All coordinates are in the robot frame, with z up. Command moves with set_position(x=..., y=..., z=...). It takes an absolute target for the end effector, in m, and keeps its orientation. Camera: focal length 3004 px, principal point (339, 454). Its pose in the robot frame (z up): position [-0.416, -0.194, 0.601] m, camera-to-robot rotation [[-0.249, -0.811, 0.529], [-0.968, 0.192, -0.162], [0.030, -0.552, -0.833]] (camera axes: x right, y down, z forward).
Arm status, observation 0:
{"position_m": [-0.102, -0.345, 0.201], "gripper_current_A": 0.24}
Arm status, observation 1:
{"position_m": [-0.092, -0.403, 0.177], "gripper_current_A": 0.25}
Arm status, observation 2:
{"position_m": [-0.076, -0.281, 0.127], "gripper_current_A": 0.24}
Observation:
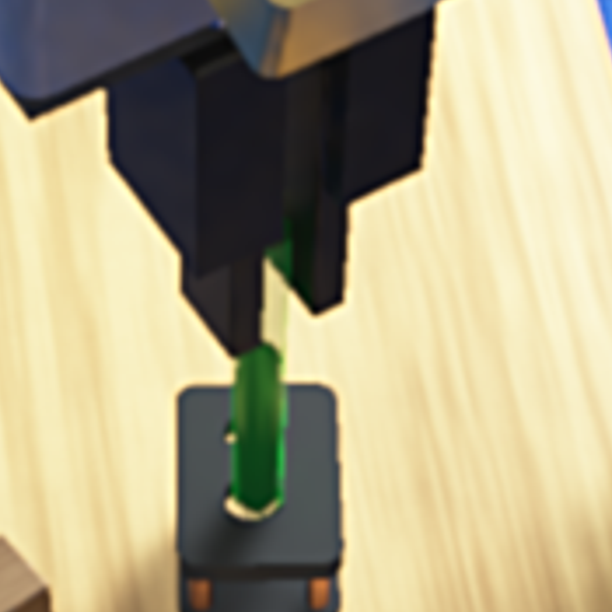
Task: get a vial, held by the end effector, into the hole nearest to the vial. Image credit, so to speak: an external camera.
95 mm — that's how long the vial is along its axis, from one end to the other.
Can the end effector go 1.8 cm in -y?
set_position(x=-0.076, y=-0.299, z=0.127)
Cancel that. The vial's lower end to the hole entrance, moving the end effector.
set_position(x=-0.075, y=-0.281, z=0.127)
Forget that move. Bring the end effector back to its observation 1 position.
set_position(x=-0.092, y=-0.403, z=0.177)
